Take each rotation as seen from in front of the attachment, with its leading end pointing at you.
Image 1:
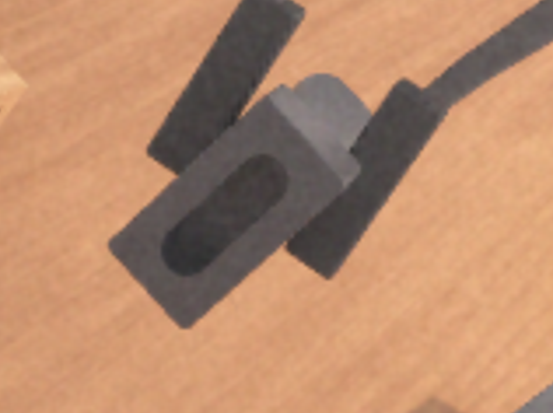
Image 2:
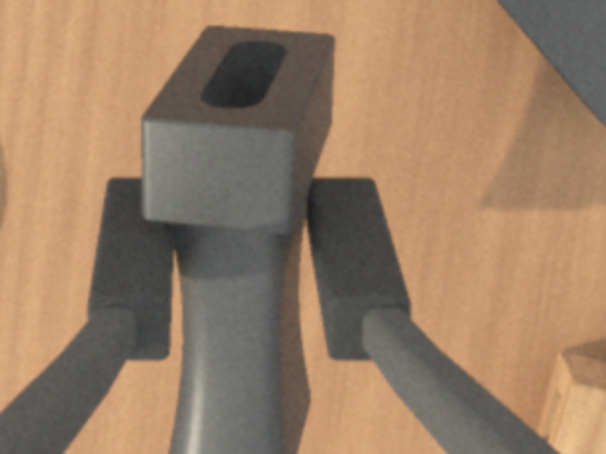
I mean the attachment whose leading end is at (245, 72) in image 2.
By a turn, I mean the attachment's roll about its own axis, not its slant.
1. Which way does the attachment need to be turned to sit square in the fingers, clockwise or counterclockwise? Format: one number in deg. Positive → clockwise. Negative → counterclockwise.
-13
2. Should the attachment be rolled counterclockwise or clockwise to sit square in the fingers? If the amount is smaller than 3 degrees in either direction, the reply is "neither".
counterclockwise
